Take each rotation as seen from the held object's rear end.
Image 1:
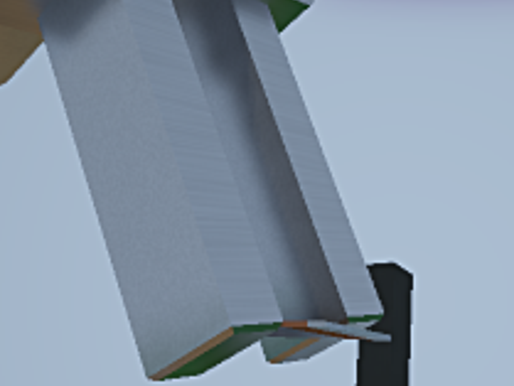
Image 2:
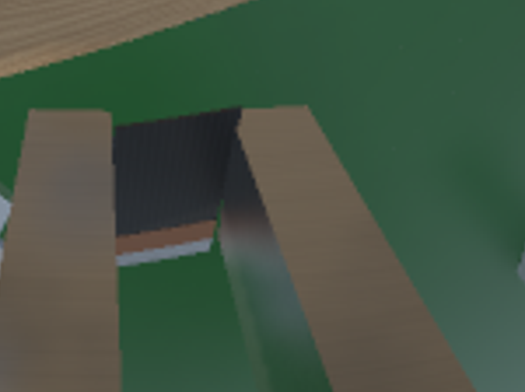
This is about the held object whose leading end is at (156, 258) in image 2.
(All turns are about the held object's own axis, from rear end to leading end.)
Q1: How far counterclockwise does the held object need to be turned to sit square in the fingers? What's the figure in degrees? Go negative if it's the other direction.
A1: -11
